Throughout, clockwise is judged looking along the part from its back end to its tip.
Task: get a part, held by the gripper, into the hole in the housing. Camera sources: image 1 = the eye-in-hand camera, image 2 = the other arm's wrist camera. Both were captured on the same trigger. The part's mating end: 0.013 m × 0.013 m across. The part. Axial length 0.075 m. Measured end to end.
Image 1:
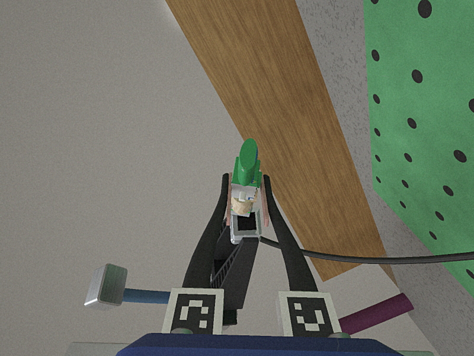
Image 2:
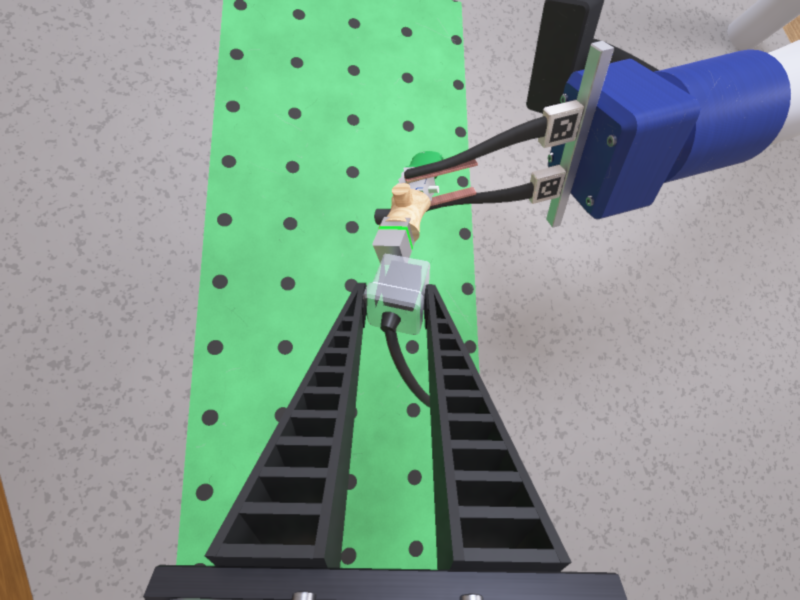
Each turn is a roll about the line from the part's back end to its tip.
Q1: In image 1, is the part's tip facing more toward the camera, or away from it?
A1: Away
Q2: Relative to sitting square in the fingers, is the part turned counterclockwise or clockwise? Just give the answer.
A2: Clockwise
